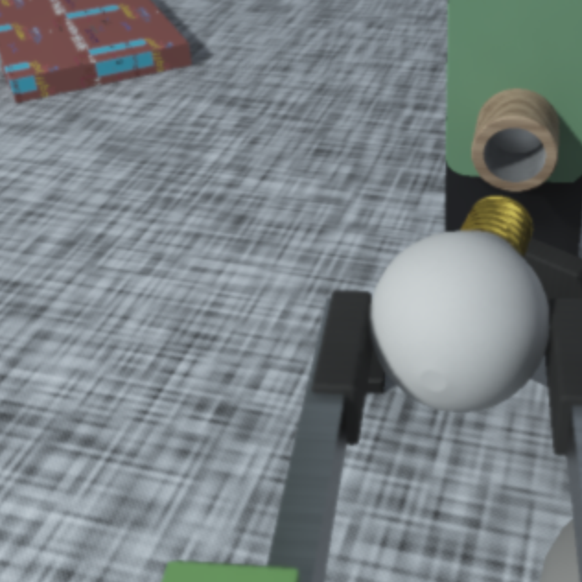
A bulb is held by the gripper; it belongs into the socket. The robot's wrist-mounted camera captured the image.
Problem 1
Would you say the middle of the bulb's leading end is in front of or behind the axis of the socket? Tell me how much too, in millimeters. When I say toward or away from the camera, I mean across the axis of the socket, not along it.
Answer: in front, 0.6 mm
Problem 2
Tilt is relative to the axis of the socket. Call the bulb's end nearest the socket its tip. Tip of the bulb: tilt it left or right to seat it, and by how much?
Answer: Left by 9°
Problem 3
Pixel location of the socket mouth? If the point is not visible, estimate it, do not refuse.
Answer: [514, 155]
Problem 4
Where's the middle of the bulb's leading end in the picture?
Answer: [501, 222]
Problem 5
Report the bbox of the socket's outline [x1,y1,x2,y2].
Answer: [483, 127, 545, 182]
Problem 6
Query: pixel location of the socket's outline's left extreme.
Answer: [483, 151]
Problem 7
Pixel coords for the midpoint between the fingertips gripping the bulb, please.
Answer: [459, 321]
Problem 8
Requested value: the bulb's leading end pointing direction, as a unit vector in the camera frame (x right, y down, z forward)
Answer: [0.33, -0.51, 0.79]
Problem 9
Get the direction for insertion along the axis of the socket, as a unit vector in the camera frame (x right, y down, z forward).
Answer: [0.17, -0.52, 0.83]
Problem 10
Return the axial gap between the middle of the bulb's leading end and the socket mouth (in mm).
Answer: 29.5 mm
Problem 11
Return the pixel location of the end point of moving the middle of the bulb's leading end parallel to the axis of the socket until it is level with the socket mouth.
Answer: [510, 152]
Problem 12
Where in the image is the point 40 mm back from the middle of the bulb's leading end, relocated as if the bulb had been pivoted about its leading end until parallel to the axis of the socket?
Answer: [484, 352]
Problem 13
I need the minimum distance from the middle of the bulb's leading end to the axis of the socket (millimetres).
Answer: 1.1 mm
